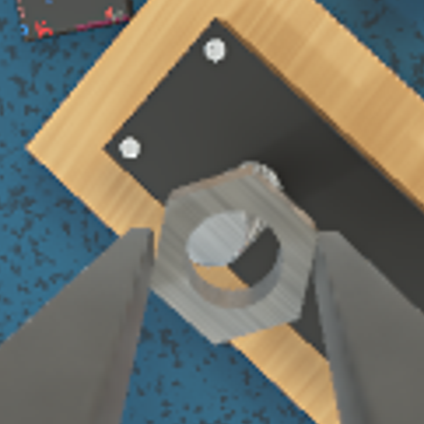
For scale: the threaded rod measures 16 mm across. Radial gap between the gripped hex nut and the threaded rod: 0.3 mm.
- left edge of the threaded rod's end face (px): [173, 227]
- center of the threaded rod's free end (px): [209, 229]

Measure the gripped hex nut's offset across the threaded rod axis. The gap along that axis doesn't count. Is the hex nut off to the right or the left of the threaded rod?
It's off to the right.

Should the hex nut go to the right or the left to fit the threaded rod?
It should go to the left.

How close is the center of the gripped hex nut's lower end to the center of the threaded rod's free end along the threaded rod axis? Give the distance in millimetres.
Unclear when looking along the axis: roughly 3 to 24 mm. A look from the side would help.
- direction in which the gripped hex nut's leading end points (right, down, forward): [0.04, -0.18, 0.98]
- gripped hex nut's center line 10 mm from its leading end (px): [233, 256]
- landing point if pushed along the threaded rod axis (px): [248, 229]
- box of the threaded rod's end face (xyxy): [173, 192, 245, 265]
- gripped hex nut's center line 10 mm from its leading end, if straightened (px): [223, 255]
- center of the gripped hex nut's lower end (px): [233, 245]

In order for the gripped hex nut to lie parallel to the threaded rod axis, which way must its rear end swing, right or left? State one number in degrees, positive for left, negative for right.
10

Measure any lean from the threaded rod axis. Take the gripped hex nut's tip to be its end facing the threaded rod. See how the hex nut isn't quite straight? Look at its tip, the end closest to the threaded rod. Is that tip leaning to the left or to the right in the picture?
Left
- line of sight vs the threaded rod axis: 15°
